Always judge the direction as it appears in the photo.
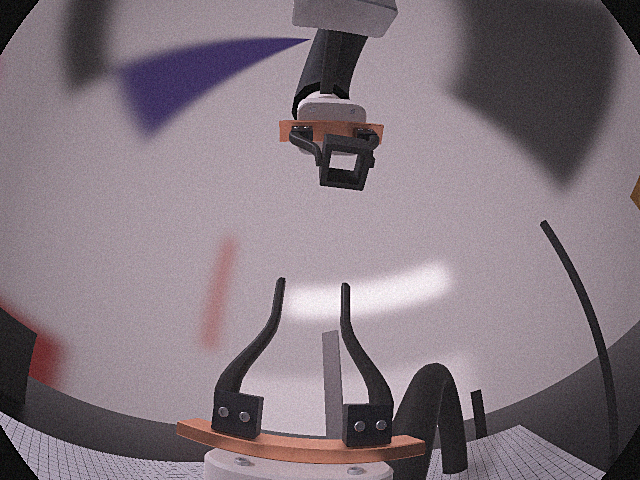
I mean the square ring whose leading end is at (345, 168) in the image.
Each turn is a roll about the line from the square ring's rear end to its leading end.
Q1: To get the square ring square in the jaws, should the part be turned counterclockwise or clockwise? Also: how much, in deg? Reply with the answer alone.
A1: counterclockwise, 5.7°
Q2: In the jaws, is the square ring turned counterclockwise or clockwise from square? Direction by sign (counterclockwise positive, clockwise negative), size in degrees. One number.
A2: -5.7
